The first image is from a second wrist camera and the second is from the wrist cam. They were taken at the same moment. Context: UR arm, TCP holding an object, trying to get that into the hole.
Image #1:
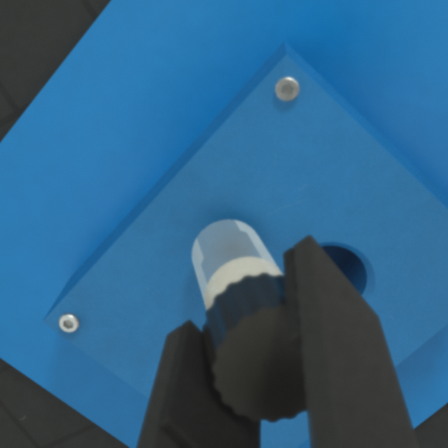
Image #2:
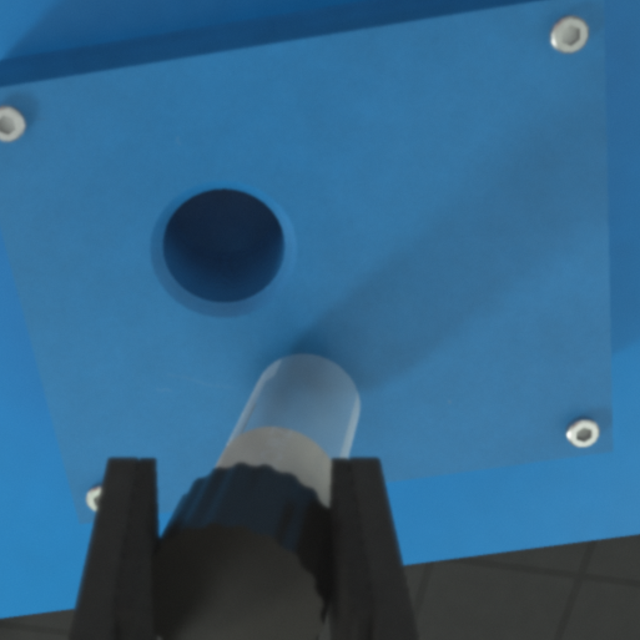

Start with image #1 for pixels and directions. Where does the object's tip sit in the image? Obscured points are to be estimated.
(226, 252)
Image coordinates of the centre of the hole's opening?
(329, 283)
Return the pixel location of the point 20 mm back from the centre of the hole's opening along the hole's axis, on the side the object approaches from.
(336, 323)
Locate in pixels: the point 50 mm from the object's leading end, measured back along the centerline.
(269, 346)
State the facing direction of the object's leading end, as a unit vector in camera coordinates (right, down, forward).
[-0.20, -0.30, 0.93]
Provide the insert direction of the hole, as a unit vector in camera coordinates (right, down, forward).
[0.02, -0.39, 0.92]
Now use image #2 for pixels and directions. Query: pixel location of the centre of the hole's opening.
(223, 251)
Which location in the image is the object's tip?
(308, 400)
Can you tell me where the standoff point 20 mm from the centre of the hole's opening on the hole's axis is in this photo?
(222, 301)
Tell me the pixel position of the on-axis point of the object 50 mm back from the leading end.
(243, 571)
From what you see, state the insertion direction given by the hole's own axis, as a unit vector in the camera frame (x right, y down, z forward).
[-0.01, -0.39, 0.92]
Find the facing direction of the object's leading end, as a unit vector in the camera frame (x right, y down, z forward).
[0.22, -0.32, 0.92]
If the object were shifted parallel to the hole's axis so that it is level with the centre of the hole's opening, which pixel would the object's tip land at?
(306, 386)
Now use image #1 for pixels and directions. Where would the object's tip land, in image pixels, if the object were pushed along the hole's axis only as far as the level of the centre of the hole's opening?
(227, 244)
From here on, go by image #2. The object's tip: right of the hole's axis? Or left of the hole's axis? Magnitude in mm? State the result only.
right, 12 mm
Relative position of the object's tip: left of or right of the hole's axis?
right
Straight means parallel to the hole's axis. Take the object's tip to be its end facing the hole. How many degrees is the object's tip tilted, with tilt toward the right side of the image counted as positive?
13°
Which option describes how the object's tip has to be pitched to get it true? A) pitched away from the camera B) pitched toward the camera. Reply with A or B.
B
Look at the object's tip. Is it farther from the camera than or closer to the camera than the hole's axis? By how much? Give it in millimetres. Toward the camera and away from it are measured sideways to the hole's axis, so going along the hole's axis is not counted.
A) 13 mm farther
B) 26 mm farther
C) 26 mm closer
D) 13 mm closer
B
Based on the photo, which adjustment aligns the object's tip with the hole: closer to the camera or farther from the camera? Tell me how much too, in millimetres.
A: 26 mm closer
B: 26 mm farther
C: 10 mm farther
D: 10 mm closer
A
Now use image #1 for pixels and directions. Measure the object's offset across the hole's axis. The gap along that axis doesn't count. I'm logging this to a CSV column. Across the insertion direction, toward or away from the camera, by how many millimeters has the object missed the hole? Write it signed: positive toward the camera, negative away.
12
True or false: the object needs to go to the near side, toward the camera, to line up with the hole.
False
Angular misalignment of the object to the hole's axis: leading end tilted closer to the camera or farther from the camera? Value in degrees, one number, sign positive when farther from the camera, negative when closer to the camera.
5
